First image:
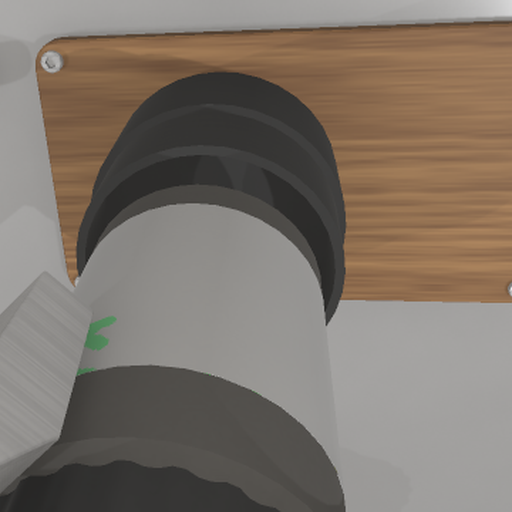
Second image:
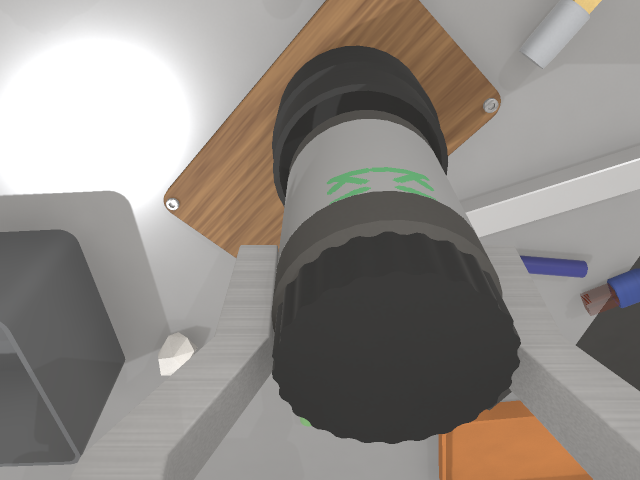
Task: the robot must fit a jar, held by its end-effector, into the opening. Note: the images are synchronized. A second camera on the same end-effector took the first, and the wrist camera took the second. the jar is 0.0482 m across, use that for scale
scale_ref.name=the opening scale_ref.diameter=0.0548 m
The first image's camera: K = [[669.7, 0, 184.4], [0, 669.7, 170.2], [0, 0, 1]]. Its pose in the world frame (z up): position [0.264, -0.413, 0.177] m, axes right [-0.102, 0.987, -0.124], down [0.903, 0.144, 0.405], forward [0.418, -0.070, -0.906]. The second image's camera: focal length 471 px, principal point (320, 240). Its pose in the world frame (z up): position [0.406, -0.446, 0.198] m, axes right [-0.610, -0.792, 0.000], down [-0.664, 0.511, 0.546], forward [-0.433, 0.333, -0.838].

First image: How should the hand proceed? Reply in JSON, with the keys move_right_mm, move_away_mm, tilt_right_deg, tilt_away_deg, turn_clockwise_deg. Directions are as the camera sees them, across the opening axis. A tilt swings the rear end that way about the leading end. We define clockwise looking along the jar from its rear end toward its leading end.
{"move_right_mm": 0.1, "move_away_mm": 0.3, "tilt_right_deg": 0, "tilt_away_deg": 0, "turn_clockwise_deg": 0}

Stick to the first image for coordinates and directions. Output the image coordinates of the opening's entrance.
(207, 270)

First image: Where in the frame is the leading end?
(204, 284)

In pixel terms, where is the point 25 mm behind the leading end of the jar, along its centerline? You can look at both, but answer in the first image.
(190, 362)

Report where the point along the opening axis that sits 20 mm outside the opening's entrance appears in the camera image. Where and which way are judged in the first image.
(197, 326)

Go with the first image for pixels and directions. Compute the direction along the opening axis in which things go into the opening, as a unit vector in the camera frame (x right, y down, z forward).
[0.12, -0.41, 0.91]

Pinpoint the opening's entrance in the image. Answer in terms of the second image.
(360, 172)

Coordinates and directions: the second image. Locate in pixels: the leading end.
(362, 180)

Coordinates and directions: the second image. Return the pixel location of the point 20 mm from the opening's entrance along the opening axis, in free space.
(364, 200)

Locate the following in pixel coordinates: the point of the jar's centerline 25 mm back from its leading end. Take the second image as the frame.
(368, 219)

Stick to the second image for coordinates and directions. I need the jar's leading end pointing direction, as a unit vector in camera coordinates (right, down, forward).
[0.00, -0.55, 0.84]

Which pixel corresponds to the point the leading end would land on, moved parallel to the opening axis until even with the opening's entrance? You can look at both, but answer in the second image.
(360, 172)

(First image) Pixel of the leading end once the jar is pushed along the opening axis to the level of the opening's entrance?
(207, 269)
